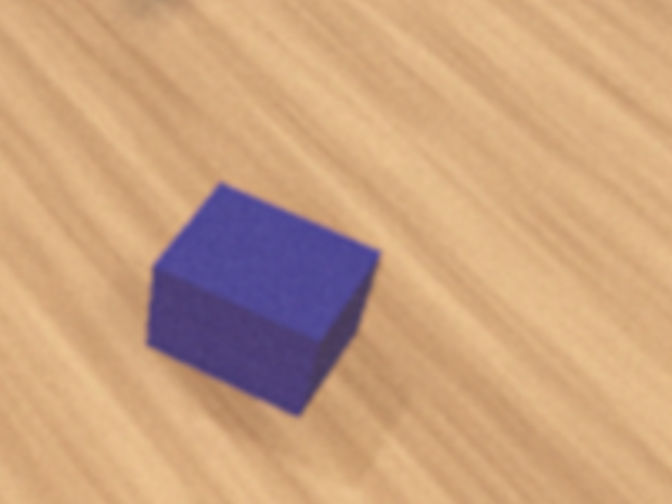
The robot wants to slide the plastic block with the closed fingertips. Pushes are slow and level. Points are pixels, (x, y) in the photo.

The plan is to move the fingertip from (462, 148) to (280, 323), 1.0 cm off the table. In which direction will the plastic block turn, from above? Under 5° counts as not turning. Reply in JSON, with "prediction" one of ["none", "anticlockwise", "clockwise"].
{"prediction": "clockwise"}
